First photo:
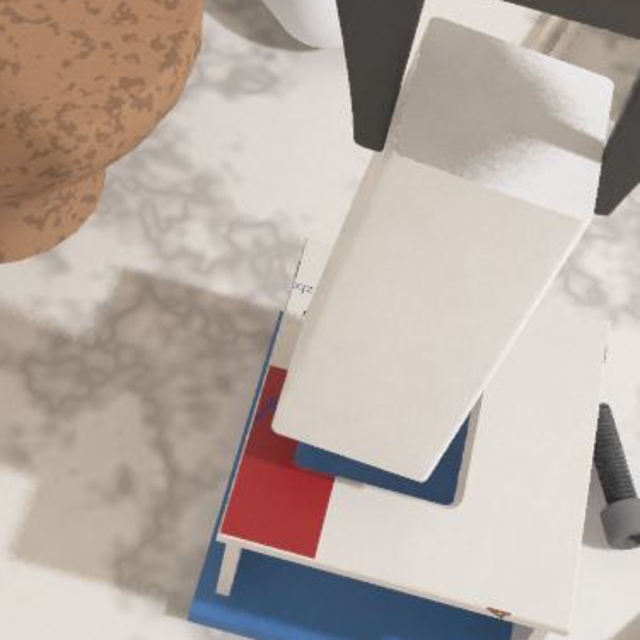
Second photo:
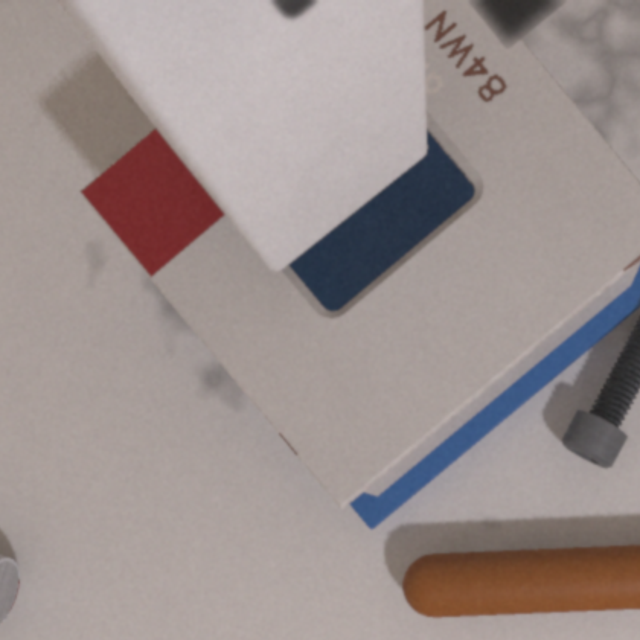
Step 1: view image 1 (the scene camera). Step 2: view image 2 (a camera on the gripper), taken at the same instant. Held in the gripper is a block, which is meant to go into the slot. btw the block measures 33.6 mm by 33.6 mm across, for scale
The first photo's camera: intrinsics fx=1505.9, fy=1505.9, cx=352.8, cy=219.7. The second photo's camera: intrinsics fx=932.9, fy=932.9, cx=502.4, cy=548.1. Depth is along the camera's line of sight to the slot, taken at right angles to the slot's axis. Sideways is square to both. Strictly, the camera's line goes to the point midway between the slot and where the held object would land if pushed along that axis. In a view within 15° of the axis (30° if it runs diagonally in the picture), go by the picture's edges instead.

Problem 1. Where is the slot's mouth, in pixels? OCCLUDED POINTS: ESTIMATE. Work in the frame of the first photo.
(390, 413)
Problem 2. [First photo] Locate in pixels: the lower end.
(366, 390)
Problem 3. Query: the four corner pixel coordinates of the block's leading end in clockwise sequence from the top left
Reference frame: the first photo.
(309, 302), (455, 353), (426, 484), (269, 430)
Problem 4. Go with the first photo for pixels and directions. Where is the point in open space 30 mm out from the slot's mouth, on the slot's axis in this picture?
(417, 339)
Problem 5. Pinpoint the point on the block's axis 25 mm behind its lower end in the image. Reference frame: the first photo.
(399, 326)
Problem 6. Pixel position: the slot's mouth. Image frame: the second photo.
(342, 176)
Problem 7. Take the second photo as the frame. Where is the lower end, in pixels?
(288, 130)
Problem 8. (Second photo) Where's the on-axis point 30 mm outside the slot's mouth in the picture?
(304, 96)
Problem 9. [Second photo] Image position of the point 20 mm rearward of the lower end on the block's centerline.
(266, 77)
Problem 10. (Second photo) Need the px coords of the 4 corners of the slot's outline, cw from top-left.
(204, 164), (354, 37), (480, 188), (329, 315)
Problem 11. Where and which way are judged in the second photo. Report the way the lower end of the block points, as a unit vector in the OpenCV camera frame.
[-0.07, -0.06, 1.00]
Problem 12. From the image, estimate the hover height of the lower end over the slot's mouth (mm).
11.4
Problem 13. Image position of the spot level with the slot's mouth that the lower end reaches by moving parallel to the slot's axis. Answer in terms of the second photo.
(303, 158)
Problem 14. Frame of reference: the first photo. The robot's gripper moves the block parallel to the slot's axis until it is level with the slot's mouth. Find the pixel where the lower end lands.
(357, 417)
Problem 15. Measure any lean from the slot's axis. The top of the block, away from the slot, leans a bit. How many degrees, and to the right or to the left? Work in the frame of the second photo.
3.0° to the right
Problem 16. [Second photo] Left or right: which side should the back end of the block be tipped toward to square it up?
Left
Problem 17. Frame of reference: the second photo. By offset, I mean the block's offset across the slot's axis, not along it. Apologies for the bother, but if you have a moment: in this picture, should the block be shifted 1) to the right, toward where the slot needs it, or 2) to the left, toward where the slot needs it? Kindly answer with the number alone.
1
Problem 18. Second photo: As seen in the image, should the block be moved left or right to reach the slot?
Right
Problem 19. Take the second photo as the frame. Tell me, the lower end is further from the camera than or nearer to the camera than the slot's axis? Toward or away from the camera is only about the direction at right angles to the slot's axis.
further
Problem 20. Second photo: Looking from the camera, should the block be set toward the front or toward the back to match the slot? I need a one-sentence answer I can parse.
It should be set toward the front.
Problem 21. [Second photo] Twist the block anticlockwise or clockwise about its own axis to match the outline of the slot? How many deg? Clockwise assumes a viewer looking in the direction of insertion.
0.9° anticlockwise
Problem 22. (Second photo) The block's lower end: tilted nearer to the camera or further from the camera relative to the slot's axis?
further
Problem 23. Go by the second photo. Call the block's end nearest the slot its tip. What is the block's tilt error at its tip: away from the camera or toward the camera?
The tip is off by 4.7° away from the camera.
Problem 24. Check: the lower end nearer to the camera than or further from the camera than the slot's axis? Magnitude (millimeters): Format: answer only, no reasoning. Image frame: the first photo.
3.8 mm nearer
